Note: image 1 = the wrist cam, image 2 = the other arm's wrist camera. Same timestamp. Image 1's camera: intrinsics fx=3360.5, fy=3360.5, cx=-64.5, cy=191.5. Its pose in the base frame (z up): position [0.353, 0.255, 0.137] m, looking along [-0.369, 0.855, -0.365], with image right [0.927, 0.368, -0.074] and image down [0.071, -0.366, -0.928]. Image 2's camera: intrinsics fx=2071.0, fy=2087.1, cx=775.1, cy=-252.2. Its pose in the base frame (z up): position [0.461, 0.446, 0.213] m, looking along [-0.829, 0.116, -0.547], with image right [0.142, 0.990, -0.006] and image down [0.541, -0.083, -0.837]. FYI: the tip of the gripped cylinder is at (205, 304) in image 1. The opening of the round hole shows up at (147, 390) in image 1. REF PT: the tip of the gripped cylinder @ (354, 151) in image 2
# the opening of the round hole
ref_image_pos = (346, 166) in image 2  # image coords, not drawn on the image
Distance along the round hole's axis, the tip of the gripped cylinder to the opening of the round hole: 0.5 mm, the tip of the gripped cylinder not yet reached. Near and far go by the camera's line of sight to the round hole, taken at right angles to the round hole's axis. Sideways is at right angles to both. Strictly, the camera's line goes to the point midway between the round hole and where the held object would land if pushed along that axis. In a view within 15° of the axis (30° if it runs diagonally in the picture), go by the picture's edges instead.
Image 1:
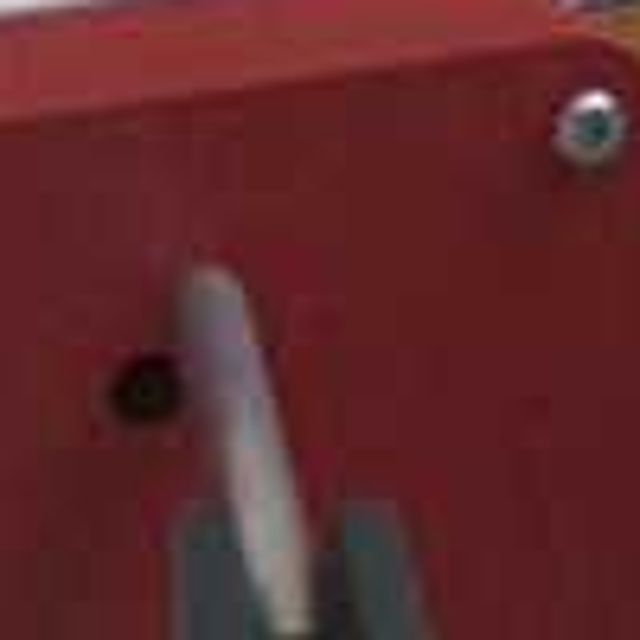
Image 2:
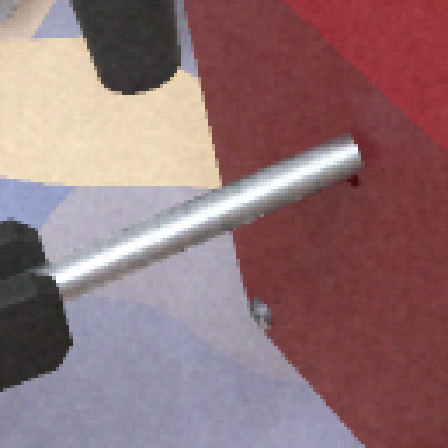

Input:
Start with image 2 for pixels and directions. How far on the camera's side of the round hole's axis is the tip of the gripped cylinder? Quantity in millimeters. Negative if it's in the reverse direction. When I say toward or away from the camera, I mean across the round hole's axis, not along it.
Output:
+6.1
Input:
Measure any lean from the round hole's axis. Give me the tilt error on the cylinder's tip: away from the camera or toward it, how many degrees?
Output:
Toward the camera, 9°
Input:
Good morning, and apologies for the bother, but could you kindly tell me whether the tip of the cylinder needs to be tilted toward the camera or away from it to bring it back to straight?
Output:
Away
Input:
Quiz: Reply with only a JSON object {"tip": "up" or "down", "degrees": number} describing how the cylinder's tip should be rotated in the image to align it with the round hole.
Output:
{"tip": "up", "degrees": 6}
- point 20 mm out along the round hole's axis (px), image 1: (249, 541)
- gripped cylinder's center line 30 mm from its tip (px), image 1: (269, 567)
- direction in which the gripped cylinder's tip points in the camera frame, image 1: [-0.03, -0.40, 0.91]
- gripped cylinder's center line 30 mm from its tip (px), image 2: (72, 275)
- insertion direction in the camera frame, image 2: [0.74, -0.37, 0.56]
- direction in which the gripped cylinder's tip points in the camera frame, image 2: [0.85, -0.33, 0.41]
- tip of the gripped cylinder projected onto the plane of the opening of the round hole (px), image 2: (358, 149)
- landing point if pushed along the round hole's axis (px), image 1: (202, 301)
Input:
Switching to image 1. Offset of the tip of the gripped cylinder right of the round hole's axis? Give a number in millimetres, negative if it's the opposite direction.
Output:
+3.2
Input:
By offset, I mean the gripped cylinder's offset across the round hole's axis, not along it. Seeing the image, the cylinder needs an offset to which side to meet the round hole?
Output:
The left
